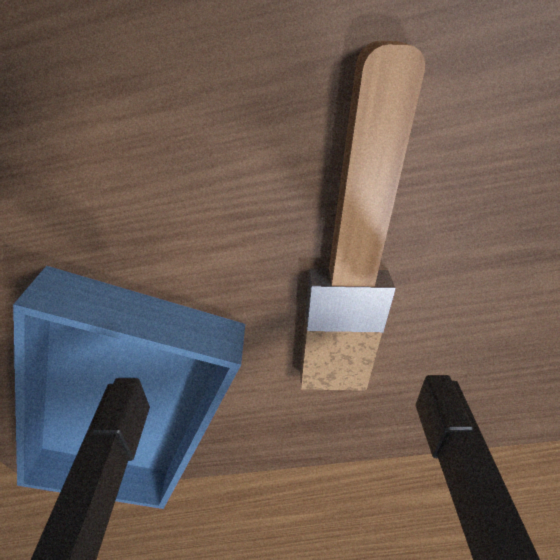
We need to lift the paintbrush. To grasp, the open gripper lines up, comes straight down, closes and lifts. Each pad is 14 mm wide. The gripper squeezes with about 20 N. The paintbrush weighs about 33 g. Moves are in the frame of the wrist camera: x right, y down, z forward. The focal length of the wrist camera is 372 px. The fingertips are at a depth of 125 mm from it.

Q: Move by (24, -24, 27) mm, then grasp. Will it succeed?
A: No.
